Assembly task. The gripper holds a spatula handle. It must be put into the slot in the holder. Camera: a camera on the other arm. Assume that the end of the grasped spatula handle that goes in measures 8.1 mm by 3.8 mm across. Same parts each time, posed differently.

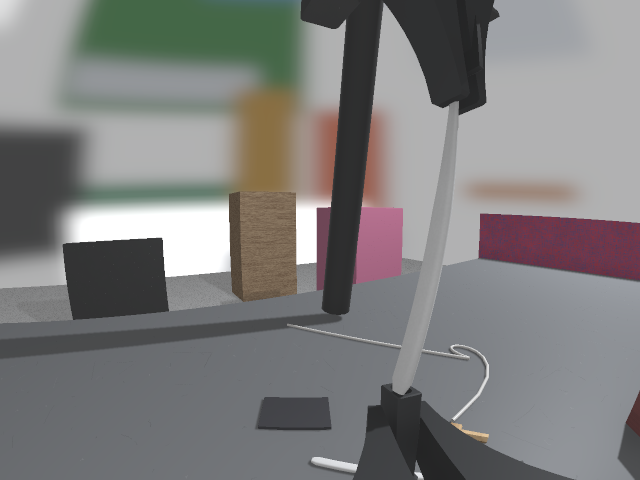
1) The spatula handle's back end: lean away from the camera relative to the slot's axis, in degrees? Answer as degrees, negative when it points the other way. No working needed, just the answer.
8

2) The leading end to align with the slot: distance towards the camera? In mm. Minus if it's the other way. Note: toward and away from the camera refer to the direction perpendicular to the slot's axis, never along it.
-4.4
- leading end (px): [398, 392]
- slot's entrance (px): [400, 388]
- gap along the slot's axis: 0.6 mm

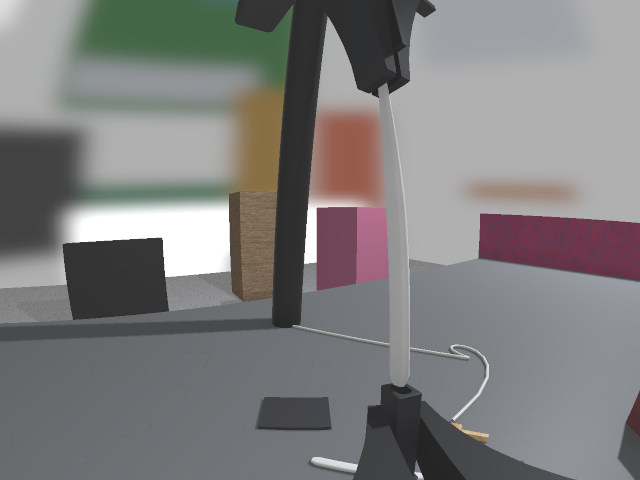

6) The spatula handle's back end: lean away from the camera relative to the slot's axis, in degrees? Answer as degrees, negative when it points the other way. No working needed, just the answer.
0

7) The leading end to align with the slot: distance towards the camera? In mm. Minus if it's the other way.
2.8
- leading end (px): [398, 384]
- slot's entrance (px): [400, 388]
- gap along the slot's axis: 0.3 mm

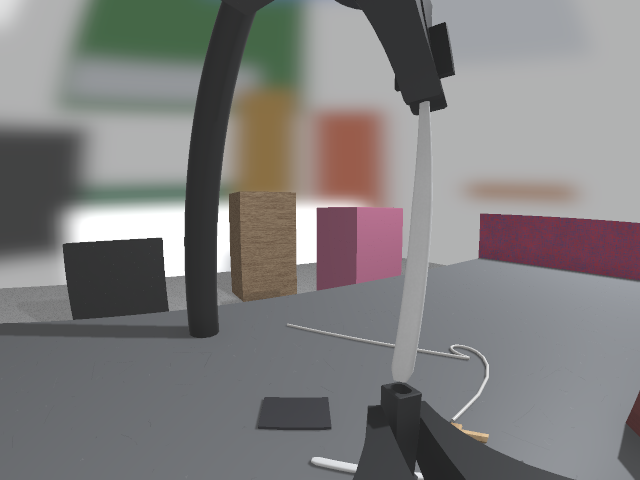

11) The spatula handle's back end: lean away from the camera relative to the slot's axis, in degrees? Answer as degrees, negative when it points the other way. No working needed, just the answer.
9

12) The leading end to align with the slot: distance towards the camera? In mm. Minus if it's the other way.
0.2
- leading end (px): [400, 380]
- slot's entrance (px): [400, 388]
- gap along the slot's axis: 2.9 mm

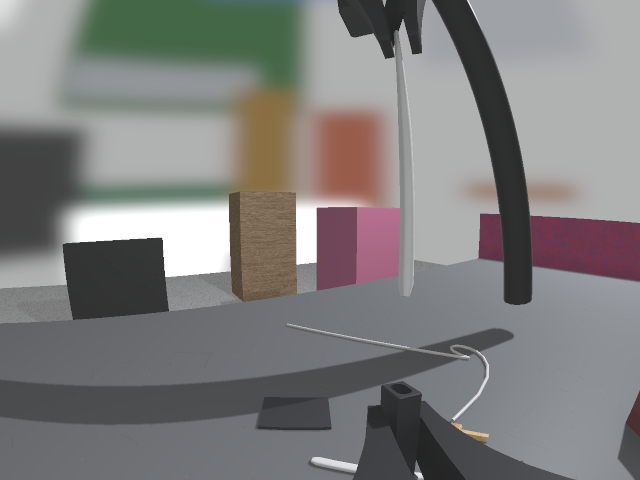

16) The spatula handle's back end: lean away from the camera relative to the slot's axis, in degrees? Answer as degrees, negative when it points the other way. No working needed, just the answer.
6

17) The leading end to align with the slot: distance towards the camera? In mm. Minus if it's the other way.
2.7
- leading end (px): [404, 296]
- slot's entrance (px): [400, 388]
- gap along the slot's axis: 31.7 mm

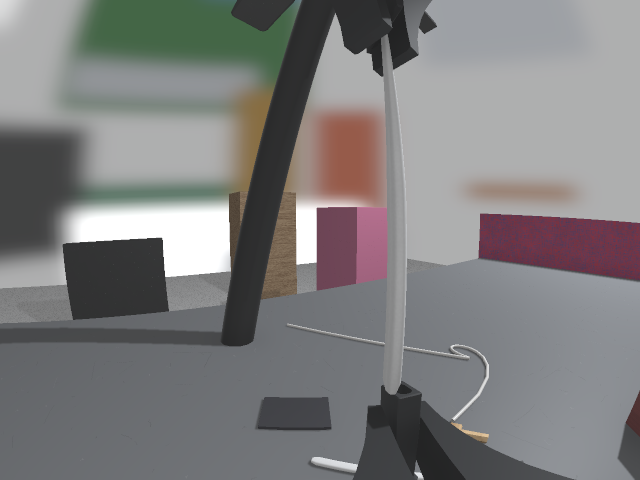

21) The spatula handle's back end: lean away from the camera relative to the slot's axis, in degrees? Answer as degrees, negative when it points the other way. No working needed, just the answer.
-3

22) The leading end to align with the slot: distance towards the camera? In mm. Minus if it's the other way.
-7.8
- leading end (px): [390, 391]
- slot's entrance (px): [400, 388]
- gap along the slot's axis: 2.4 mm

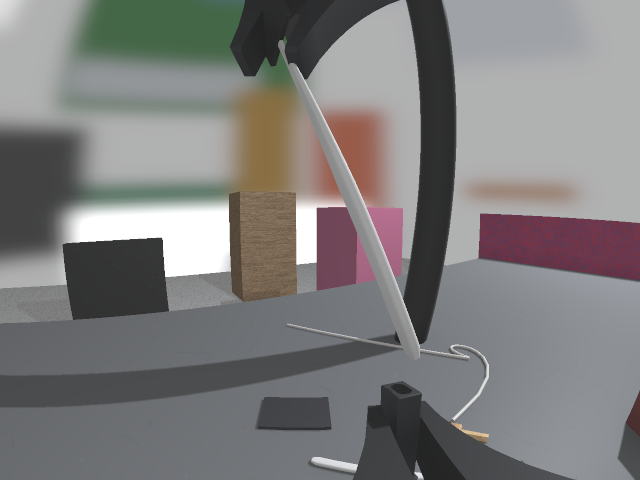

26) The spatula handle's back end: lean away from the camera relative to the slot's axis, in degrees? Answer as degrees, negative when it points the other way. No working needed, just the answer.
-12

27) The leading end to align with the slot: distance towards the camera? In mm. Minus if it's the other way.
4.1
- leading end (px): [414, 357]
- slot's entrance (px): [400, 388]
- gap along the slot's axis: 10.2 mm

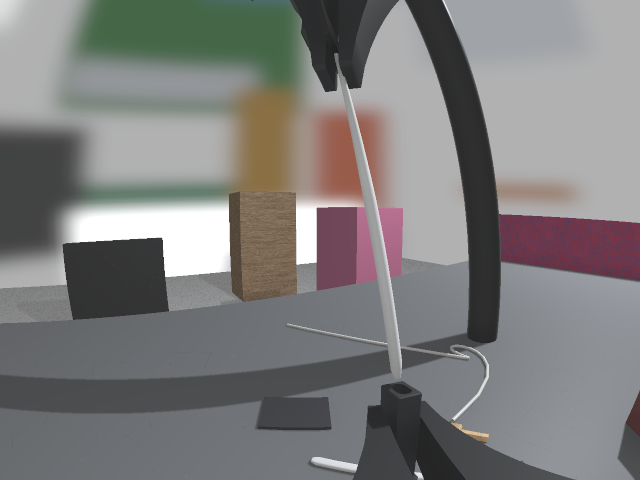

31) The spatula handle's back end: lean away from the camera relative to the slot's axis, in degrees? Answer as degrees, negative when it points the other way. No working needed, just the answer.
-4

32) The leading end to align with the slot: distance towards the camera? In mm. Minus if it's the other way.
4.0
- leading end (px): [397, 376]
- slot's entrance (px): [400, 388]
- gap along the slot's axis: 3.3 mm

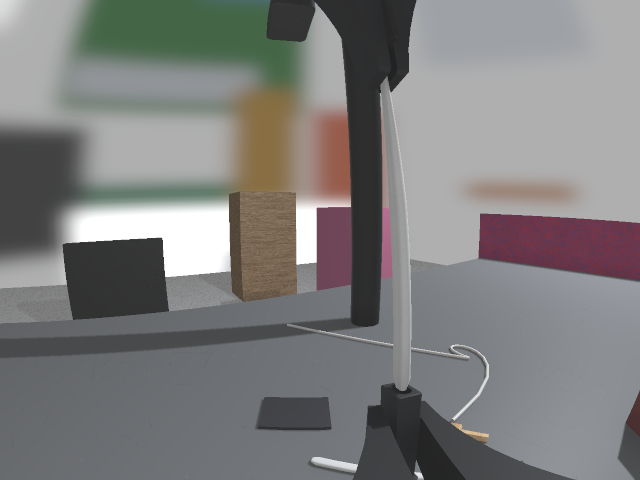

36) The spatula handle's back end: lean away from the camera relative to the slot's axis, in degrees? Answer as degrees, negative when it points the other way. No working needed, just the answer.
0

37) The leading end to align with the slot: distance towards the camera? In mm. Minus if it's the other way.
0.0
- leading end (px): [400, 388]
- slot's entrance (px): [400, 388]
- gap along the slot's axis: 0.1 mm
